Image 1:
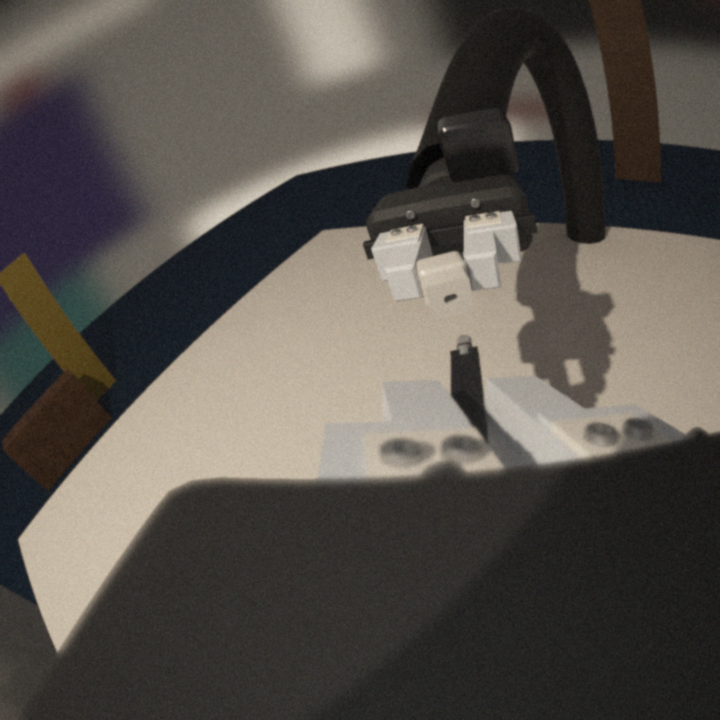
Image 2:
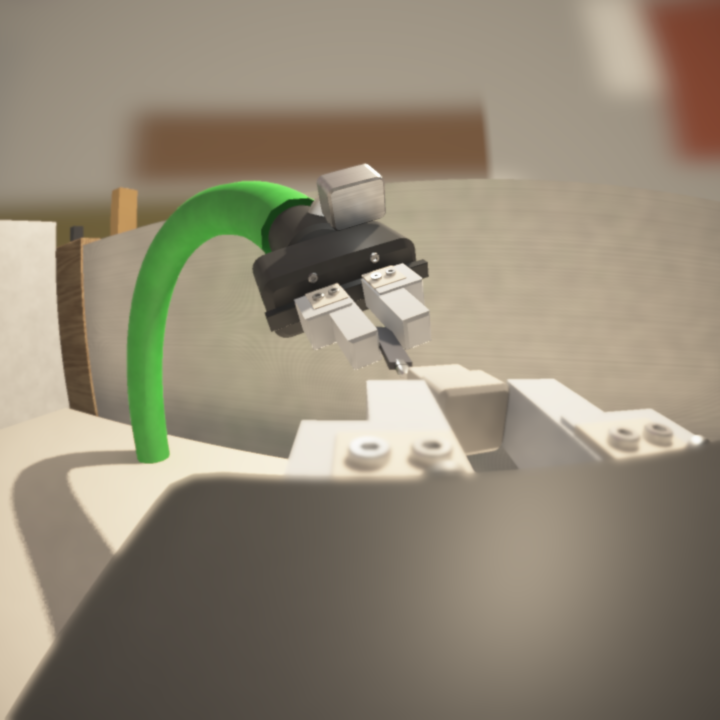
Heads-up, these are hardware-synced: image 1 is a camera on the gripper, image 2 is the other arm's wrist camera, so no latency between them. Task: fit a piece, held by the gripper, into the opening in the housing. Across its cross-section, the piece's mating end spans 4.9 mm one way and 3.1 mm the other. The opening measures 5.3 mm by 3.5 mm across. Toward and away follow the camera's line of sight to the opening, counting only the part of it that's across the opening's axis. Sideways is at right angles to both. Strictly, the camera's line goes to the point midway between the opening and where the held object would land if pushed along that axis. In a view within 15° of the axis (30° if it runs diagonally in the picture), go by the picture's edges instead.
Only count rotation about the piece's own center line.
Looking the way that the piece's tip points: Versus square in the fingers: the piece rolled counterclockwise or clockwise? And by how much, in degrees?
counterclockwise, 18.3°
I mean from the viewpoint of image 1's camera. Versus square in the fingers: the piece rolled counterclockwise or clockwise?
counterclockwise
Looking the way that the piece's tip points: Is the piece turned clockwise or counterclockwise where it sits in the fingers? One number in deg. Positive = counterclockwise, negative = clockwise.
18.3
